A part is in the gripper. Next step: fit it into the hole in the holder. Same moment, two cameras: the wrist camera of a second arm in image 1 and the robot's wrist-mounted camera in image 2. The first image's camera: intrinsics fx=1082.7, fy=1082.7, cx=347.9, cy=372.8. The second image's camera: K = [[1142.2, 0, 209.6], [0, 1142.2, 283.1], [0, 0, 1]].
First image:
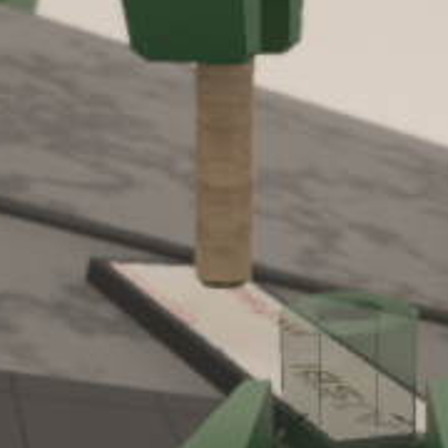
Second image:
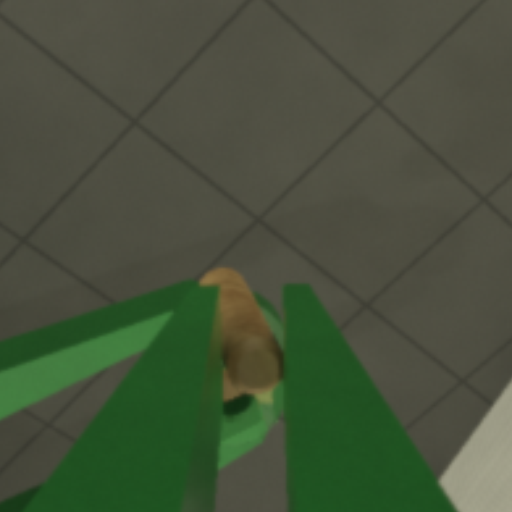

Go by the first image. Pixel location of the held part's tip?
(223, 285)

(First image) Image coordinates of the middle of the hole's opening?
(348, 310)

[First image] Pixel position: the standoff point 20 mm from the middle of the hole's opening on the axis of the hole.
(346, 153)

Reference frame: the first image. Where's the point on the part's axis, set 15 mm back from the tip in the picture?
(224, 172)

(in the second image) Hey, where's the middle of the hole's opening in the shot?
(230, 394)

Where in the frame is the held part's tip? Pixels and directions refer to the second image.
(221, 289)

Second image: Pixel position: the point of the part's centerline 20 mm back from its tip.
(239, 329)

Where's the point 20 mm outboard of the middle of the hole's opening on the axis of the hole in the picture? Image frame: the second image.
(231, 446)

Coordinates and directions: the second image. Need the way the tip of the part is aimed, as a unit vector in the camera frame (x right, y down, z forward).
[-0.12, -0.27, 0.96]

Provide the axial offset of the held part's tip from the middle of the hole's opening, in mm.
2

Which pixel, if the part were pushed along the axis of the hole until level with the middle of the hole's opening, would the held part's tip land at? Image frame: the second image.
(221, 286)

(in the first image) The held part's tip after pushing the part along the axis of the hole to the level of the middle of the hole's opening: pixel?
(223, 296)

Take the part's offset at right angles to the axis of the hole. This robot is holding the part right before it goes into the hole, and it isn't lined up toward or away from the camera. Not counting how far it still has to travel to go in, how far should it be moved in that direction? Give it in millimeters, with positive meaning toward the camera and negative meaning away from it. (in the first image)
+8 mm

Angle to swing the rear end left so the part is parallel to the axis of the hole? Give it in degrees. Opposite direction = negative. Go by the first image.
3

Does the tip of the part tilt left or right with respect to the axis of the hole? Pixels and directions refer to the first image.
left

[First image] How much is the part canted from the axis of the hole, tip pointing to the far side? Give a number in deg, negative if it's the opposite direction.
-6

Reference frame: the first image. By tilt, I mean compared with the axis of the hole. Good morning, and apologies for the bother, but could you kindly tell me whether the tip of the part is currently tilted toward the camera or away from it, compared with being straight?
Toward
